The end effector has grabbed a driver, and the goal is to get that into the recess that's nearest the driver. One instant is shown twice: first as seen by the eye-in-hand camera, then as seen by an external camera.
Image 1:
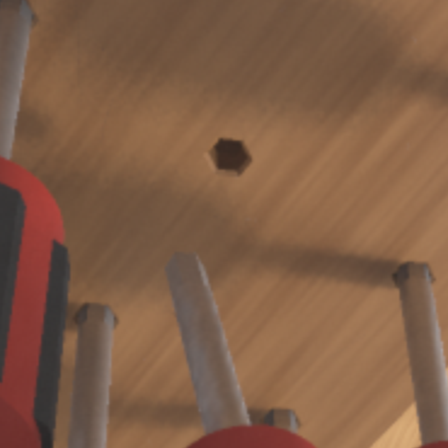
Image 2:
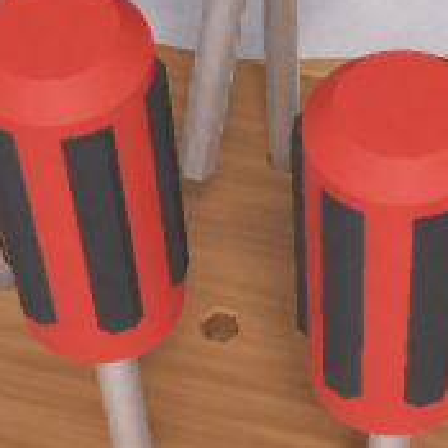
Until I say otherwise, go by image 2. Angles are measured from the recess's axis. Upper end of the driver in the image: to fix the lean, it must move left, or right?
left

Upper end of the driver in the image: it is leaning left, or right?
right

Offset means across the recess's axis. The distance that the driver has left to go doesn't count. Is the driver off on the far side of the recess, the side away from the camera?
Yes

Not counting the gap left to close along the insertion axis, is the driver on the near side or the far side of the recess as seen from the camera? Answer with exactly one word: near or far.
far

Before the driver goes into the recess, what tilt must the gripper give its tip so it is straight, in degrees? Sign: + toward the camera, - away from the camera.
+5°

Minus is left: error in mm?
-1 mm

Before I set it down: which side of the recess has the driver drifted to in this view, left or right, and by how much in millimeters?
Left, 1 millimeter
